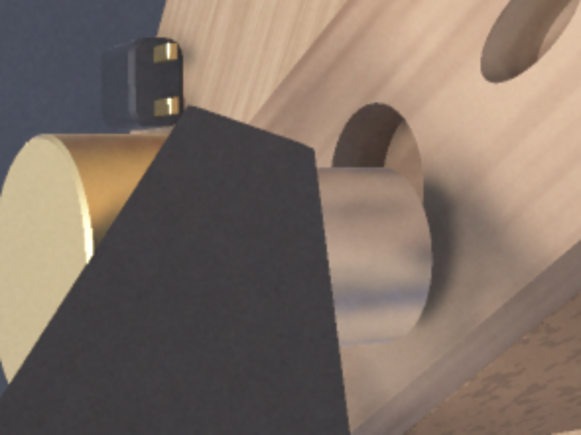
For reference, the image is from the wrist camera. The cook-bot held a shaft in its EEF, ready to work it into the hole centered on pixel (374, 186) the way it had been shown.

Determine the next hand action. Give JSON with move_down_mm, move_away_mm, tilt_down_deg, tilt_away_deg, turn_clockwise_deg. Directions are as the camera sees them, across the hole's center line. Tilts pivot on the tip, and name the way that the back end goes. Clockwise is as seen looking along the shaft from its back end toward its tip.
{"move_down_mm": -8.8, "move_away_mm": 10.3, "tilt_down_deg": -1, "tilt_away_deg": -1, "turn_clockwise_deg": 0}
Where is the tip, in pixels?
[382, 253]
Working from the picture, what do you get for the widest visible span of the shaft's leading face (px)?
174 px
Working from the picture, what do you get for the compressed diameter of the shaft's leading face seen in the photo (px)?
95 px
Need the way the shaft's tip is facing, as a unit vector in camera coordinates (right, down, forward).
[0.81, 0.07, 0.58]
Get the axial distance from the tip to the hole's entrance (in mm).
6 mm
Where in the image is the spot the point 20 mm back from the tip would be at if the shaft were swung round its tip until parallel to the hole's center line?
[243, 258]
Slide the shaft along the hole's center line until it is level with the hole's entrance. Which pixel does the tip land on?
[419, 252]
